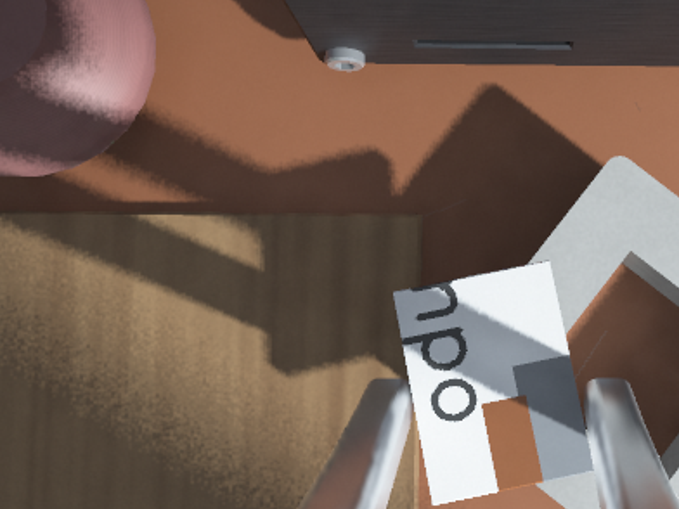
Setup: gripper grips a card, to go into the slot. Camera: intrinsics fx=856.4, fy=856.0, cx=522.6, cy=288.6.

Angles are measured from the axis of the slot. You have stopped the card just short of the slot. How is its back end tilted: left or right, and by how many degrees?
Right, 11°
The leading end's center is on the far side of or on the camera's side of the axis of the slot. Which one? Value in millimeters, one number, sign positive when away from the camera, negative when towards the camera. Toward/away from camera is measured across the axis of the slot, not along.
-3.4
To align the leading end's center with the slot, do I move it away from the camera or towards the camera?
away
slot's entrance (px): (493, 44)
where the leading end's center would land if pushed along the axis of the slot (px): (472, 36)
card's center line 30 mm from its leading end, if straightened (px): (470, 477)
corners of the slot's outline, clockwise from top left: (415, 41), (570, 42), (569, 48), (417, 46)
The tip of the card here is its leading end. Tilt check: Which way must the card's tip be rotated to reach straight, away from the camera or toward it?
The tip must be rotated 5° toward the camera.
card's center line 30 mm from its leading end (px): (511, 474)
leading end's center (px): (471, 276)
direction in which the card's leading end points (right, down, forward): [-0.20, -0.97, 0.14]
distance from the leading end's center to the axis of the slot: 4.7 mm
